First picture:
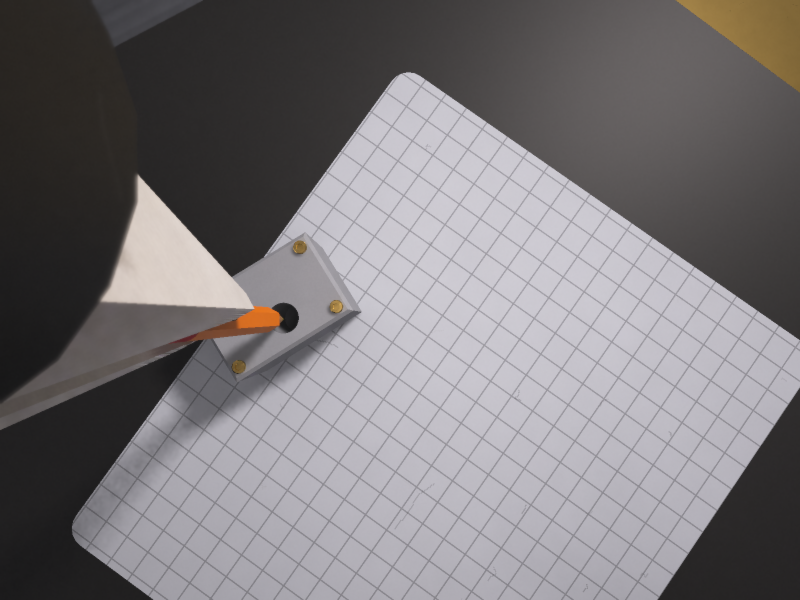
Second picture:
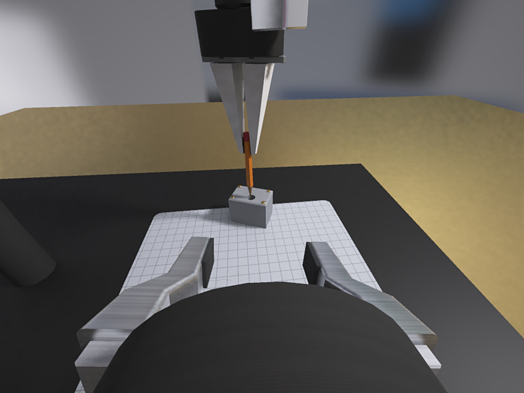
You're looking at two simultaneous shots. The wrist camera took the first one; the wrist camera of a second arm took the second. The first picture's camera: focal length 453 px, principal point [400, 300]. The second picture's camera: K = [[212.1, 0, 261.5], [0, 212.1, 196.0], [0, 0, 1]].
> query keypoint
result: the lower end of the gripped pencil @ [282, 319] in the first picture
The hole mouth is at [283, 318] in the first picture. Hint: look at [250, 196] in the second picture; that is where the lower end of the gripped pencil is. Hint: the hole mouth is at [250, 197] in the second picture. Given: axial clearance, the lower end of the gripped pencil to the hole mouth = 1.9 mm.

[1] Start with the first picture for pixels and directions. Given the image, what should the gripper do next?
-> It's lined up and straight, so guide it straight in.
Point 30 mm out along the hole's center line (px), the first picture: [264, 318]
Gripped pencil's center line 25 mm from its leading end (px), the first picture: [266, 319]
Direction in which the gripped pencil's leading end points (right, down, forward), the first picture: [0.00, 0.04, 1.00]
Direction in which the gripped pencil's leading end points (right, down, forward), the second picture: [0.02, 0.80, 0.60]
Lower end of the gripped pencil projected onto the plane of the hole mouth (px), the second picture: [250, 197]
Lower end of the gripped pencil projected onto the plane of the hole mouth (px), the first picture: [283, 319]
